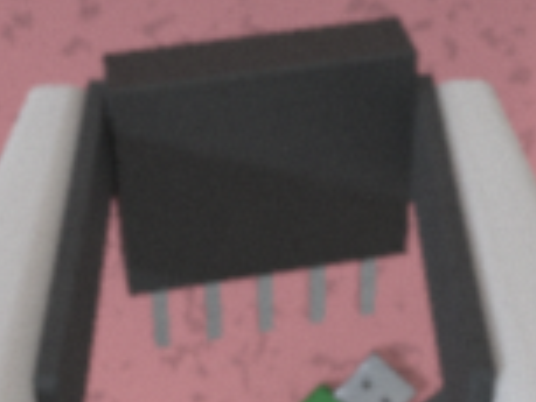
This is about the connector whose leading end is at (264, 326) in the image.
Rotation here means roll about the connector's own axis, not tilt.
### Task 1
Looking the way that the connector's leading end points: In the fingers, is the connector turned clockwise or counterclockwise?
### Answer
counterclockwise
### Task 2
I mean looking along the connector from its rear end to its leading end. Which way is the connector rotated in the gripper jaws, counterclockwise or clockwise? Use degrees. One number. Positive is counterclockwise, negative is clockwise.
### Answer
12
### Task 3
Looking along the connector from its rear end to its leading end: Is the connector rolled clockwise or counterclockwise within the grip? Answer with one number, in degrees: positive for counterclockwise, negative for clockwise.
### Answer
12
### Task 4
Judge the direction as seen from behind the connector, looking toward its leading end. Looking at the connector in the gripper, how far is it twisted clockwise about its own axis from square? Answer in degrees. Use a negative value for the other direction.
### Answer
-12
